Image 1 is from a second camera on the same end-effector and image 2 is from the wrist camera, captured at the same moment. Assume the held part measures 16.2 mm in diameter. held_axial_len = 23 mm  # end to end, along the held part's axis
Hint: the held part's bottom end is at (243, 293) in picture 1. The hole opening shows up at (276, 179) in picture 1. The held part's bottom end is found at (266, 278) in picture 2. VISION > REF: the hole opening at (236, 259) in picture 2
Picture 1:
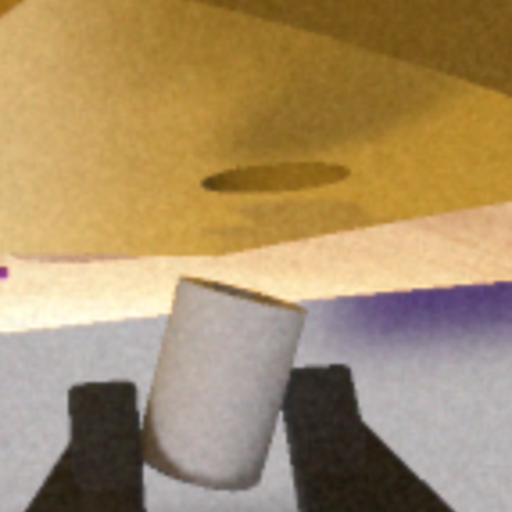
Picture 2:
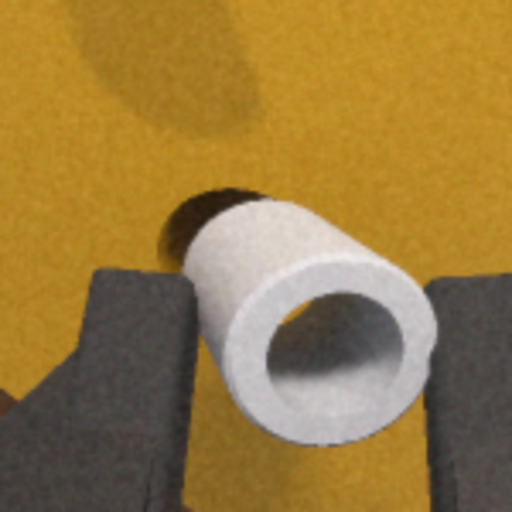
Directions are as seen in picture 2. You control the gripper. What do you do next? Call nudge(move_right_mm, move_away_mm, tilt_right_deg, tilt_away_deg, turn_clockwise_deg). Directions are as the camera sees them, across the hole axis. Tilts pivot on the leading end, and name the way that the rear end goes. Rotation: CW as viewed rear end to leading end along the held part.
nudge(-3.5, 5.2, -15, 15, 0)
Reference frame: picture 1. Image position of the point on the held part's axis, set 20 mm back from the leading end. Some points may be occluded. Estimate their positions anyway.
(202, 448)
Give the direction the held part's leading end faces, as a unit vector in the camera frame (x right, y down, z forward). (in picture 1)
[0.24, -0.95, -0.20]
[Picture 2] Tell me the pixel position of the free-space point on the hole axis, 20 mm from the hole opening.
(211, 348)
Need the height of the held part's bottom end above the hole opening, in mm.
12.9 mm
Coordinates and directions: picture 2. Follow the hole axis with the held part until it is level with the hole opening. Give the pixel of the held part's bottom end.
(275, 227)
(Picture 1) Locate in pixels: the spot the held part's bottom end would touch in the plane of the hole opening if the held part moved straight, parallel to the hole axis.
(234, 187)
